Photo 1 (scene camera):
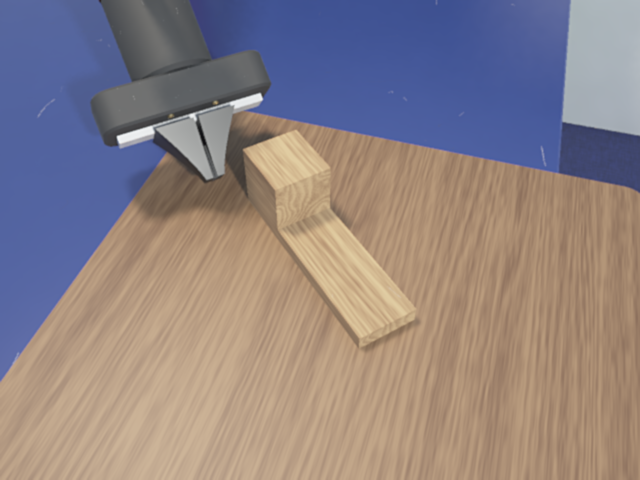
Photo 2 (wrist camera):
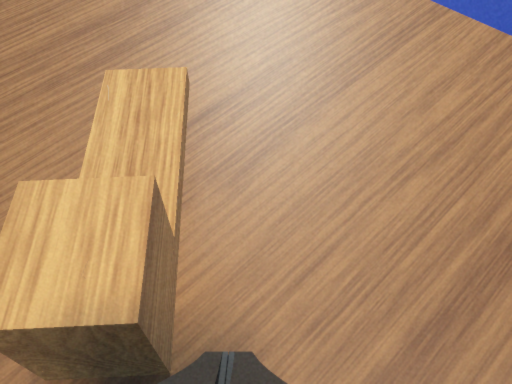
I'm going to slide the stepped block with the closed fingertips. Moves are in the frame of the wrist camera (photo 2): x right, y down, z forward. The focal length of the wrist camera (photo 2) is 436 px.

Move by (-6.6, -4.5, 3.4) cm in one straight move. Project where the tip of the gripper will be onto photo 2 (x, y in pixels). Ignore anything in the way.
(61, 216)

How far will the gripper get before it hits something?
About 1.5 cm
